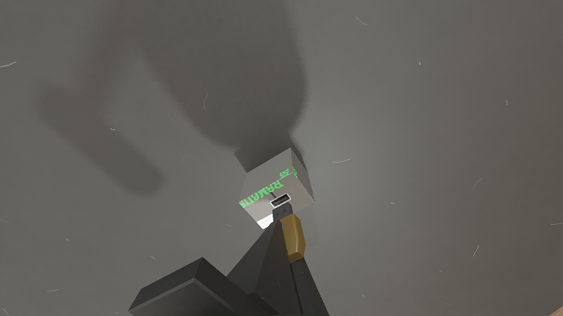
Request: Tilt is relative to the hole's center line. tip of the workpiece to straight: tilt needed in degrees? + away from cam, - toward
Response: +10.1°
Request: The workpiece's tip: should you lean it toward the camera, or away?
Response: away
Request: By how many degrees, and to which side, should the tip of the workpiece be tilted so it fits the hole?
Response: 5.5° to the right
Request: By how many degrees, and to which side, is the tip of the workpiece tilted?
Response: 5.5° to the left
